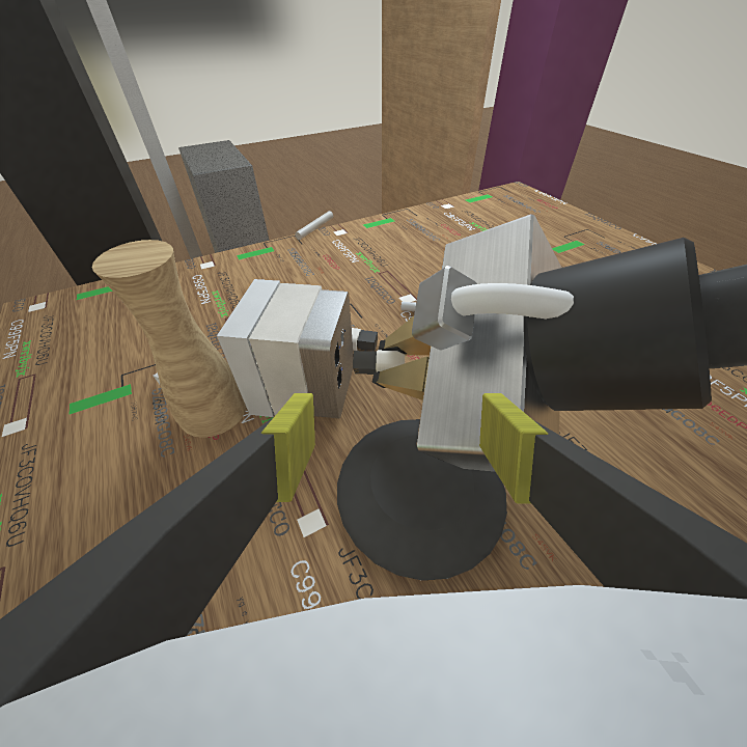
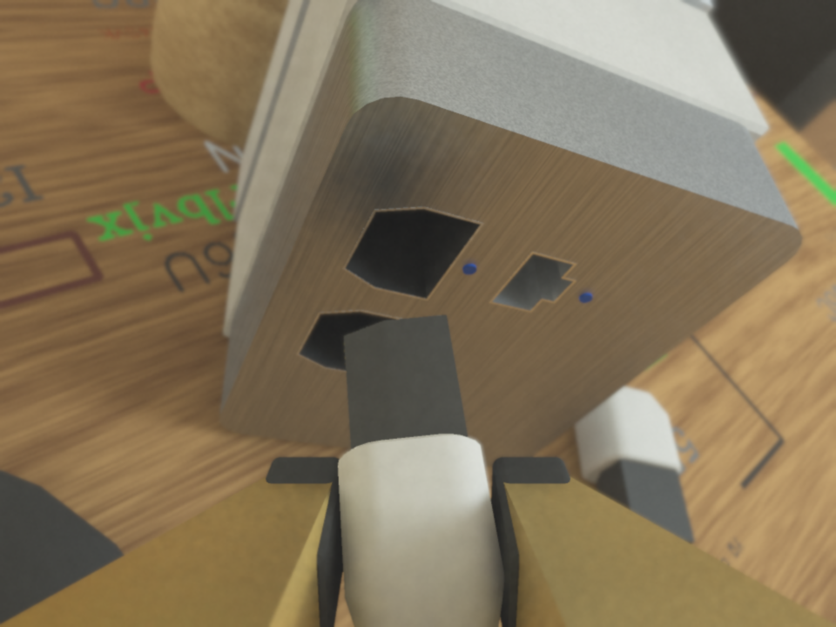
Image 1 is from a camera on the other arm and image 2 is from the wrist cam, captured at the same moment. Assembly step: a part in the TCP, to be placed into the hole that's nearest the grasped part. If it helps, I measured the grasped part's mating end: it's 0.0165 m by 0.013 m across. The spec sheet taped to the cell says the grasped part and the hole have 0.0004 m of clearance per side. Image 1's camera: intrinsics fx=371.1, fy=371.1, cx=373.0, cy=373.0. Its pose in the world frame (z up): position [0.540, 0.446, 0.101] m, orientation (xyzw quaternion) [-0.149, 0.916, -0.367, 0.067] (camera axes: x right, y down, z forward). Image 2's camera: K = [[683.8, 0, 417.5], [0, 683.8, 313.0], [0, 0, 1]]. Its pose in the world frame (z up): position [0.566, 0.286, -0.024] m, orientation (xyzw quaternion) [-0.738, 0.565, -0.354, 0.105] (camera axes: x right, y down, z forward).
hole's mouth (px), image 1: (337, 356)
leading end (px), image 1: (354, 363)
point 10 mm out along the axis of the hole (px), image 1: (350, 357)
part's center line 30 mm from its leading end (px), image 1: (394, 364)
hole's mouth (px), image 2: (407, 252)
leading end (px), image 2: (396, 354)
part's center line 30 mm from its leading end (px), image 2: (423, 587)
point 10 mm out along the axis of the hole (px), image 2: (410, 311)
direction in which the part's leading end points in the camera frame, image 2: [-0.12, -0.80, 0.59]
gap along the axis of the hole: 12.7 mm
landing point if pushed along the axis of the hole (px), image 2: (392, 279)
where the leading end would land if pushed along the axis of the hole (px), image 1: (337, 361)
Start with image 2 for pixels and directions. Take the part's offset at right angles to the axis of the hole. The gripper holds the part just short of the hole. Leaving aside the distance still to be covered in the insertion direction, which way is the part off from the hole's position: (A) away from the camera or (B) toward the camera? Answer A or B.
A
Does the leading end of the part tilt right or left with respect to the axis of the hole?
left
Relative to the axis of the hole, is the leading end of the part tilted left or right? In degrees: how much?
left, 3 degrees
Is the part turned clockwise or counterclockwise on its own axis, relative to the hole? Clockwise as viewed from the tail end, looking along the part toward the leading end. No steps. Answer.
counterclockwise
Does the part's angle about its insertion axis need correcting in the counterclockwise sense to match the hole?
No.
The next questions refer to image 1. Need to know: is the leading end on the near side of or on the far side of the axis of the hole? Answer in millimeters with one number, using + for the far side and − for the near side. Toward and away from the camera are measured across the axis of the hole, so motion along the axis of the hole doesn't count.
4.6
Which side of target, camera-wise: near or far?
Far.
